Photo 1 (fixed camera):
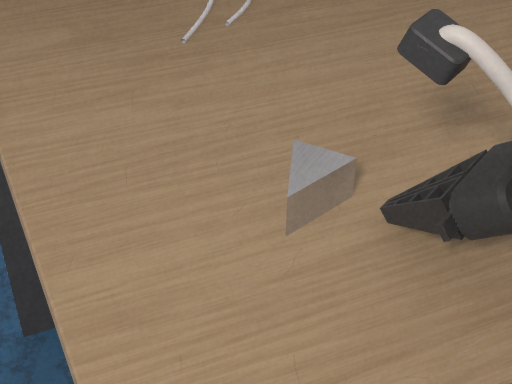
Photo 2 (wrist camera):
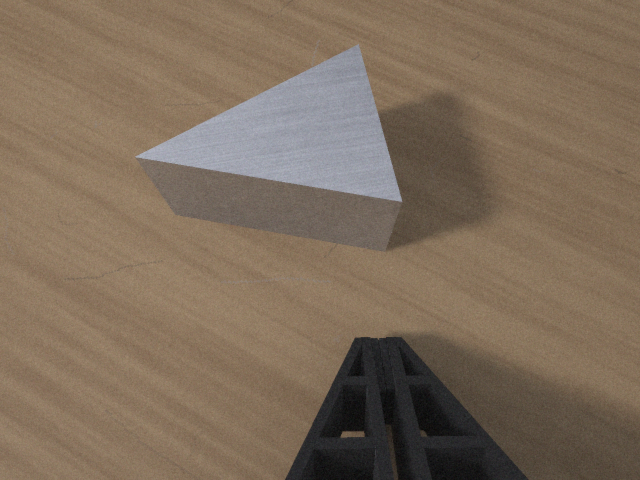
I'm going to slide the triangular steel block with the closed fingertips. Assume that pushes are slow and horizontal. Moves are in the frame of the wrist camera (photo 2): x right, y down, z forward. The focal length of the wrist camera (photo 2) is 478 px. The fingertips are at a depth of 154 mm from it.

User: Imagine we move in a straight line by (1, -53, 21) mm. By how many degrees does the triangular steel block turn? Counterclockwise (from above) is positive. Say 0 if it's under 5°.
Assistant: 27

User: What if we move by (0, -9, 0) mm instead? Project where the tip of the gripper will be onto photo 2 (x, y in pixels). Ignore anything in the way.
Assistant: (377, 326)

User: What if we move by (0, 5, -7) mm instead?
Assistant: (379, 376)

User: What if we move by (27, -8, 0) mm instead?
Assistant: (462, 328)

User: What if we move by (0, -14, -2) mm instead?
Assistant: (377, 311)
